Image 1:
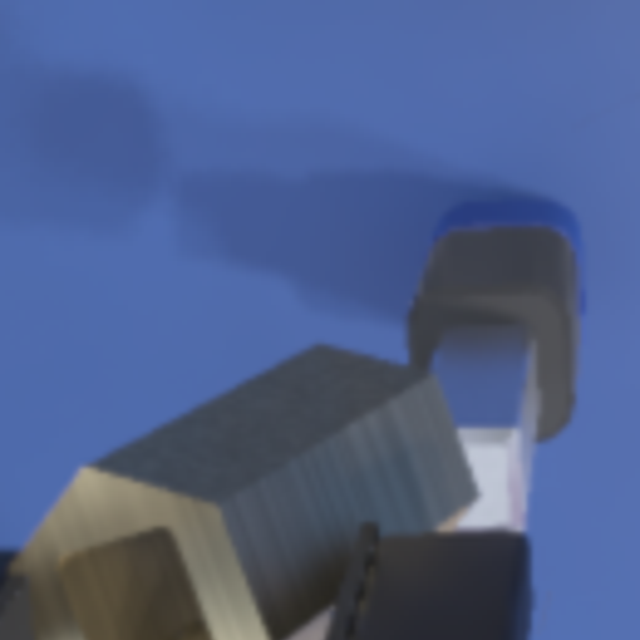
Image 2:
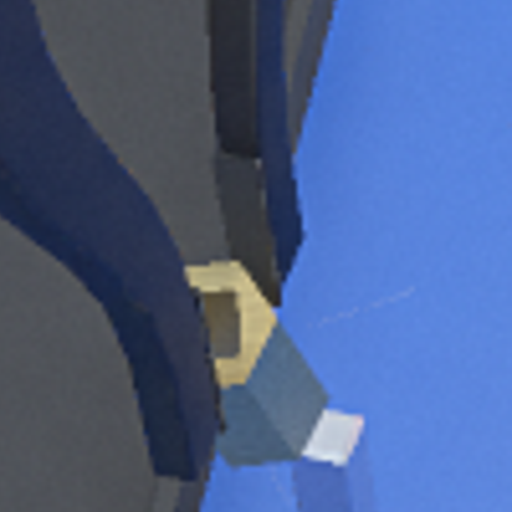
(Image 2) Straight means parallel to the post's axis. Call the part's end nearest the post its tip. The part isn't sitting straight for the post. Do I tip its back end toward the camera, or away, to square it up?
Away
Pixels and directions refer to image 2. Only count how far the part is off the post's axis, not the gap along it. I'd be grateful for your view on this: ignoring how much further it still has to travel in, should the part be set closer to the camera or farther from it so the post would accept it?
farther
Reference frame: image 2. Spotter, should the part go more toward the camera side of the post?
No
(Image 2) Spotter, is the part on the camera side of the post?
Yes
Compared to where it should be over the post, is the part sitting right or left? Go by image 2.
left
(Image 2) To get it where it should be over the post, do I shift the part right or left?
right
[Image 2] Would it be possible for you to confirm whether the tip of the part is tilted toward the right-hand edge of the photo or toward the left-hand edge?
It is tilted toward the right-hand edge.
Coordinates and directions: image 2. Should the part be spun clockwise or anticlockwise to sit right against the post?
clockwise
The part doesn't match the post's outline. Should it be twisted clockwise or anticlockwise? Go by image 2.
clockwise
